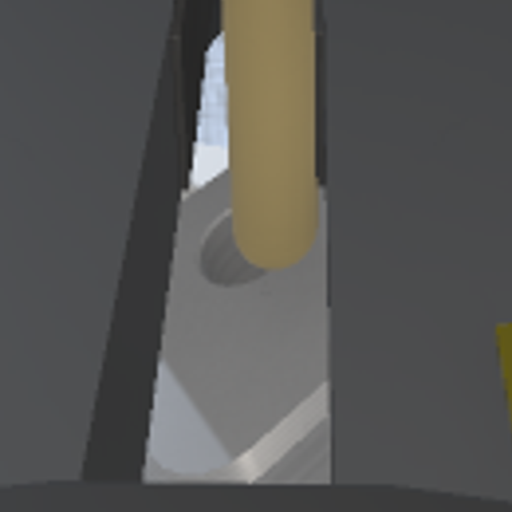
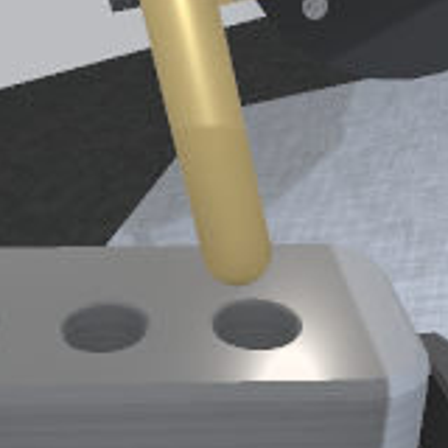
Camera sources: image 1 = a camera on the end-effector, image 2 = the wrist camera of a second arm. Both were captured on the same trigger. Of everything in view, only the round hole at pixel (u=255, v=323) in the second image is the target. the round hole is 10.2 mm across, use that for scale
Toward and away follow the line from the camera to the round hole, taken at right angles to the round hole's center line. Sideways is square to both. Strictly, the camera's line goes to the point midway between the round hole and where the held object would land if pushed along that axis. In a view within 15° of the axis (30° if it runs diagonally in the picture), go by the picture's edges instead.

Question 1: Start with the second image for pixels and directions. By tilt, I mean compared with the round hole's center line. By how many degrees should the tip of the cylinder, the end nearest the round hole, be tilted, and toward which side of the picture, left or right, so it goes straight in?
14° to the left

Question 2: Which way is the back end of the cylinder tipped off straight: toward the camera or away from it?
The back end is tipped away from the camera.

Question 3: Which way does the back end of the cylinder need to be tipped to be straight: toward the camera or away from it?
The back end needs to be tipped toward the camera.

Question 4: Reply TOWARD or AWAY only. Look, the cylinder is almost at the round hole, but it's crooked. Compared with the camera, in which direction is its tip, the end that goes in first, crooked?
TOWARD

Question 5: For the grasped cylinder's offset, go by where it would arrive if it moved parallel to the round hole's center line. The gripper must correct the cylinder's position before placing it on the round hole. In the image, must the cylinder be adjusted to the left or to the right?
To the right

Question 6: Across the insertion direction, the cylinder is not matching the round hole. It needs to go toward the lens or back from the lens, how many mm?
Toward the lens, 6.1 mm.
